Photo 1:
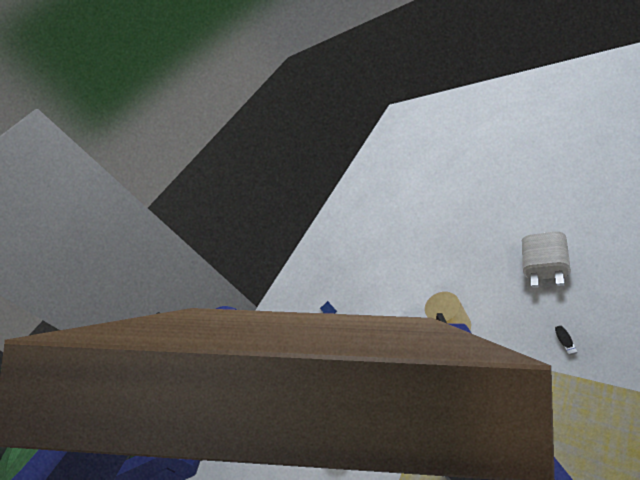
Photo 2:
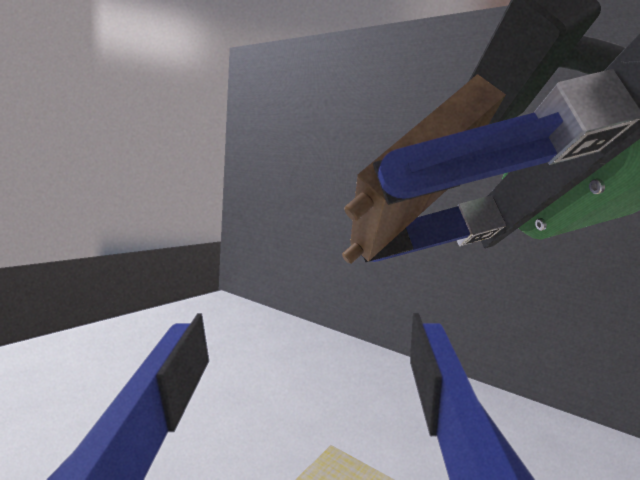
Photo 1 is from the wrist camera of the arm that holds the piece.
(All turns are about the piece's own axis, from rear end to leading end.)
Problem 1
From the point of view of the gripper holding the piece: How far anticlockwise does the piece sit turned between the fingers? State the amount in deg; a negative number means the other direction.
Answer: -2
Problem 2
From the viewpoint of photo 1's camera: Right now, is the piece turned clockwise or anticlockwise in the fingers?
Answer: clockwise
